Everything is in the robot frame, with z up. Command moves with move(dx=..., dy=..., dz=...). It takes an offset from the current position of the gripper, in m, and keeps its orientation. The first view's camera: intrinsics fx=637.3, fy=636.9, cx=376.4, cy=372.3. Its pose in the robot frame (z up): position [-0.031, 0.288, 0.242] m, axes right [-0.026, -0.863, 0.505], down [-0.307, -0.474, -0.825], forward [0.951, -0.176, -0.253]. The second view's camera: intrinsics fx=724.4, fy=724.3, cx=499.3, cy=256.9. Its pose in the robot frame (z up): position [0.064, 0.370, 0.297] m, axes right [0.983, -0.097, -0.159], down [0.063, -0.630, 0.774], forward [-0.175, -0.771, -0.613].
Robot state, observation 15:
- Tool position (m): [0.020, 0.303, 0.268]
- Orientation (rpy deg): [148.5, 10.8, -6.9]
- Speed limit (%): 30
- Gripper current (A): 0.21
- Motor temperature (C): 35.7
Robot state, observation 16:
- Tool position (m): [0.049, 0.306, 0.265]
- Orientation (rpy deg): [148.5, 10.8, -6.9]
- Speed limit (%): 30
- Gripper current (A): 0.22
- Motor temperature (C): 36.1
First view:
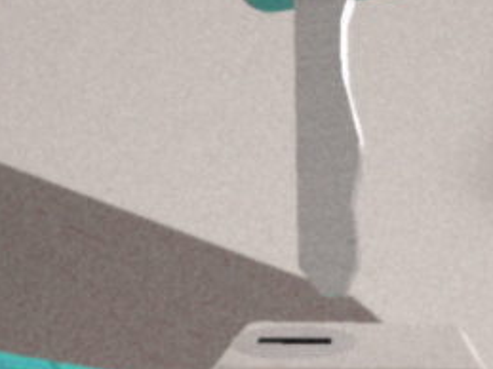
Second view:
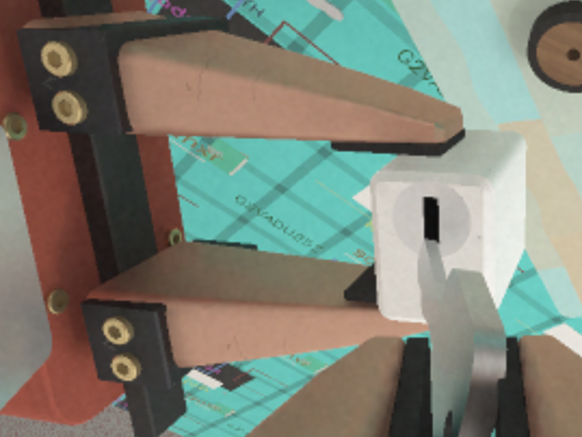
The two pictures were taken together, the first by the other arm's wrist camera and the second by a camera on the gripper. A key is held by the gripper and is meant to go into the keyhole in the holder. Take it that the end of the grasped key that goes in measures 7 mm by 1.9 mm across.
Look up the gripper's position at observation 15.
[0.020, 0.303, 0.268]
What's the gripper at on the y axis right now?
0.306
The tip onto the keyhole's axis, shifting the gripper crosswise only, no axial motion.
move(dx=0.000, dy=0.004, dz=-0.002)
